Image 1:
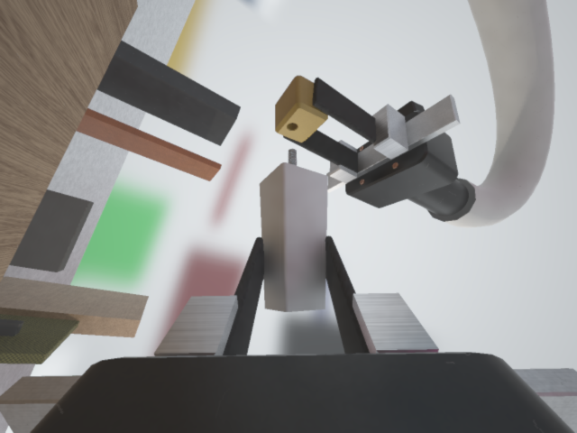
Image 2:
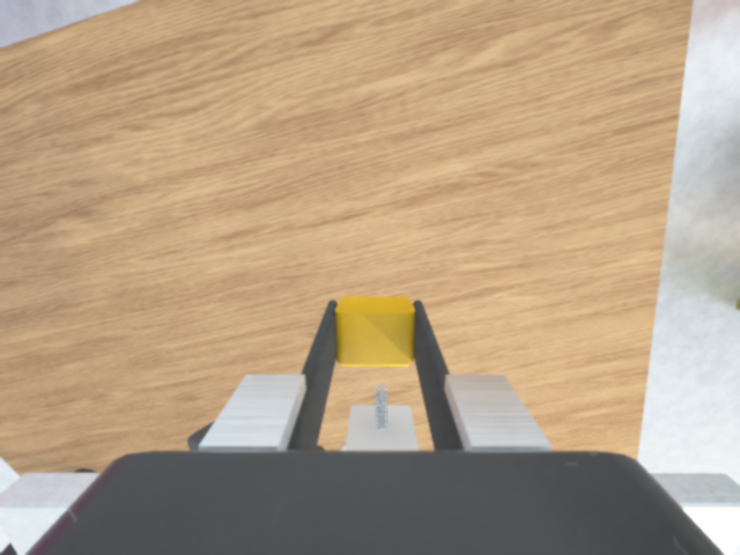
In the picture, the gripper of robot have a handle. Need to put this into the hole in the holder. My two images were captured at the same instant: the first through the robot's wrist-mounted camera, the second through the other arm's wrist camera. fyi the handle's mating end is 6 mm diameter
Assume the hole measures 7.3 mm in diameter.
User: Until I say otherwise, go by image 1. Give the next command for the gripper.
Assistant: It's lined up and straight, so slide it straight in.
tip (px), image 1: [292, 150]
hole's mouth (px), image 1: [292, 127]
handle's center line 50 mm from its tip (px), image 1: [293, 222]
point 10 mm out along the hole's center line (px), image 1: [292, 139]
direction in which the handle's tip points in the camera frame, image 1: [-0.01, -0.95, 0.31]
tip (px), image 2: [381, 386]
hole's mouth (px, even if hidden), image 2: [381, 350]
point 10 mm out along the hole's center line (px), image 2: [381, 369]
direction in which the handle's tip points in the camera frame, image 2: [0.00, -0.98, -0.19]
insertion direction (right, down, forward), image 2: [0.00, -0.98, -0.19]
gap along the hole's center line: 19 mm
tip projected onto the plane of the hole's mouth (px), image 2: [381, 349]
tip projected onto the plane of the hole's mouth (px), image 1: [291, 126]
